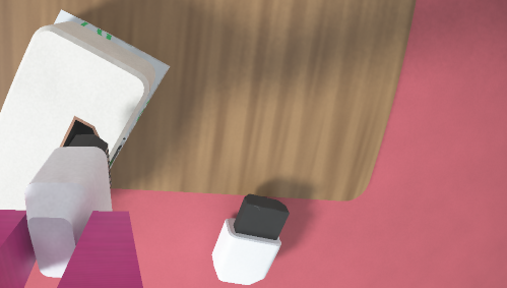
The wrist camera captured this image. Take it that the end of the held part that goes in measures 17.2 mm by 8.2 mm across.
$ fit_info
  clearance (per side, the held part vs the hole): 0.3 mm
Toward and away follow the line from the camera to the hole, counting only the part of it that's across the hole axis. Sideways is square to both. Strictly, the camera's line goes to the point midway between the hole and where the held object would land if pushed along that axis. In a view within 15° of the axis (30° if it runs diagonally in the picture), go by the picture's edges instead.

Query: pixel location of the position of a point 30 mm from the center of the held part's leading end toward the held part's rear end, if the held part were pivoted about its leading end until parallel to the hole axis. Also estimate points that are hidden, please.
[64, 223]
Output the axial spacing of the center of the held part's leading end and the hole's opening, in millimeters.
8.7 mm
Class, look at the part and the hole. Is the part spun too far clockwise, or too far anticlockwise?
anticlockwise
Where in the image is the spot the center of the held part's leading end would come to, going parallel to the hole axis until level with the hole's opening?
[101, 152]
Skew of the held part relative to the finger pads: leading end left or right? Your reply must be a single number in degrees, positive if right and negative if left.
1
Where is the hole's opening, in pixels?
[76, 152]
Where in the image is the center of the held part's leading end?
[94, 164]
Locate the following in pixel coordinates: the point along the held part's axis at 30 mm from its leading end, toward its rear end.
[63, 229]
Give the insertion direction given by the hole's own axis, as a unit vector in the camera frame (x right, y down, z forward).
[0.00, -0.49, 0.87]
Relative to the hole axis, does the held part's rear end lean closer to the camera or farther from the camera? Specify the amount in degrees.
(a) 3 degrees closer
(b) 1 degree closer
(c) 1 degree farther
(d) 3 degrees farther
d
